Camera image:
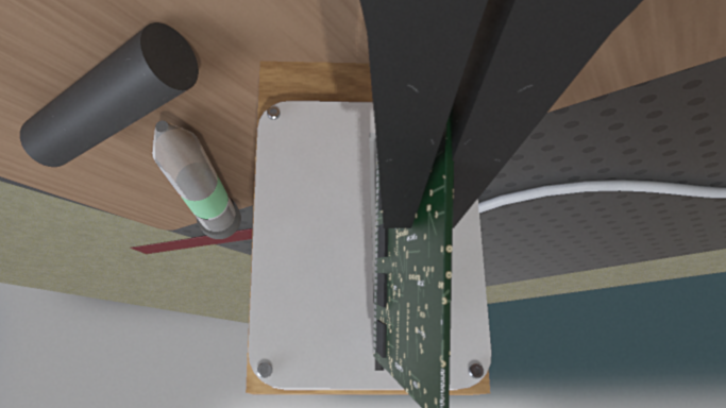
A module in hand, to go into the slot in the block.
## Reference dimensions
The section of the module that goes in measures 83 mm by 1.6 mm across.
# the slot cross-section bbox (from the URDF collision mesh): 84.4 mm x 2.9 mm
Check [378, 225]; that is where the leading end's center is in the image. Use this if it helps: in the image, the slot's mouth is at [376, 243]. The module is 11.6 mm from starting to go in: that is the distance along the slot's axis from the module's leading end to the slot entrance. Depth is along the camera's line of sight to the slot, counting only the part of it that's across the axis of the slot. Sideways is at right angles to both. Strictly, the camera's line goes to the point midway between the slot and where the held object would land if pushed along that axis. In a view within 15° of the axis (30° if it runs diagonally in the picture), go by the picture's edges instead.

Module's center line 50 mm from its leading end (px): [419, 207]
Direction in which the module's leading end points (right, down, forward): [-0.08, -0.01, 1.00]
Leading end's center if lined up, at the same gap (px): [380, 232]
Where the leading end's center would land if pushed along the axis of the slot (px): [373, 237]
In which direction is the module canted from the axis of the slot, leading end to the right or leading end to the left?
Left
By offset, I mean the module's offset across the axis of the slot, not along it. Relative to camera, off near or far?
Far
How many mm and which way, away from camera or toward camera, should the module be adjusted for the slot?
1.7 mm toward the camera.
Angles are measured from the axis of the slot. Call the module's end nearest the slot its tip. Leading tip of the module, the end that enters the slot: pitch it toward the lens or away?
Toward the lens
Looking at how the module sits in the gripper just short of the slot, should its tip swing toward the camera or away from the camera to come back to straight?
Its tip should swing 14° toward the camera.
